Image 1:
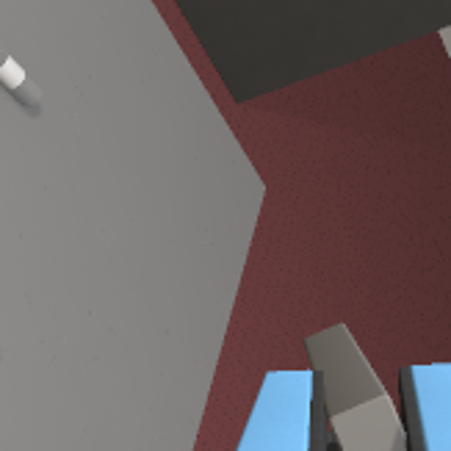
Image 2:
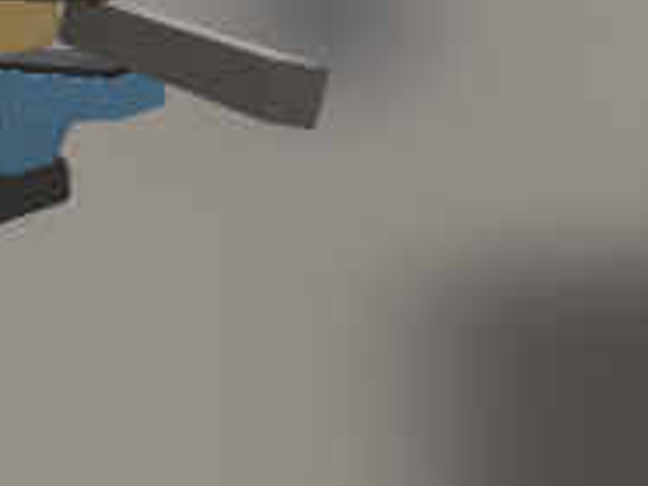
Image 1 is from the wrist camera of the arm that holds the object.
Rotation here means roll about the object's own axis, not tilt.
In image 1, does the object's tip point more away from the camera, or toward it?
away
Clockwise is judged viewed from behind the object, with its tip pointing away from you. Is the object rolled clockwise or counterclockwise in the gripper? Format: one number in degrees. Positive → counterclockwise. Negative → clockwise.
20.0
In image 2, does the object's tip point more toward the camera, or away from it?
toward
